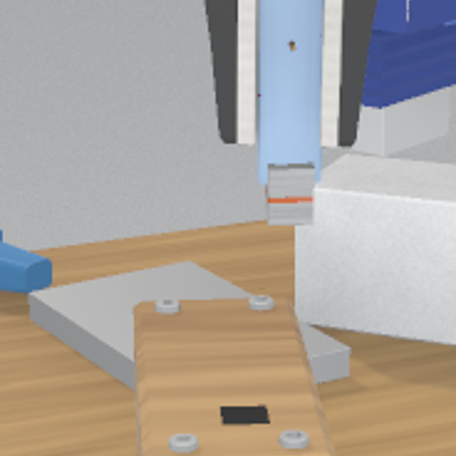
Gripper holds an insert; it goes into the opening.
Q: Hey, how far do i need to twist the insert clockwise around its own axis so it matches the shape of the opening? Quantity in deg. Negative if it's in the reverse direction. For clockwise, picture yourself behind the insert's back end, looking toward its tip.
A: -1
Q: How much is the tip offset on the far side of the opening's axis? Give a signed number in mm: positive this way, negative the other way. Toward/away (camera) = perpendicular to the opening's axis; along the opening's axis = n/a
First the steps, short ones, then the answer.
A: Tip at [289, 216], opening at [244, 415]
Gap along the axis ≈ 27.8 mm
Pushed straight in, it lands at [287, 407]
Its miss has a component of 8.0 px further from the camera
Scale that way ≈ 2.76 px/mm
Offset = 8.0 / 2.76 = 2.9 mm
Answer: 2.9
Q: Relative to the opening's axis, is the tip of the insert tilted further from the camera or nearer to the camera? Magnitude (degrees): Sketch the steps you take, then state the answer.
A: If it were straight, the insert would be seen about 73° from end-on
It's seen about 66° from end-on
Its back end leans 73 - 66 = 7° nearer to the camera, so its tip points further from the camera
Answer: further, 7°
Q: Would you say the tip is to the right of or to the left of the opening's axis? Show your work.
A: Tip at [289, 216], opening at [244, 415]
Gap along the axis ≈ 27.8 mm
Pushed straight in, it lands at [287, 407]
Its miss has a component of 43.2 px to the right
Scale that way ≈ 7.17 px/mm
Offset = 43.2 / 7.17 = 6.0 mm
Answer: right
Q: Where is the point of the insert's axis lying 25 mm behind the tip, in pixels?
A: [291, 36]
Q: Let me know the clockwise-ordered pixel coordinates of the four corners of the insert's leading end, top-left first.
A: [265, 208], [310, 206], [313, 225], [268, 226]
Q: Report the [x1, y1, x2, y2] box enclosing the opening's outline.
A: [219, 405, 270, 425]
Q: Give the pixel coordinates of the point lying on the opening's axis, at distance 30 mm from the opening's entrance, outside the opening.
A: [244, 207]
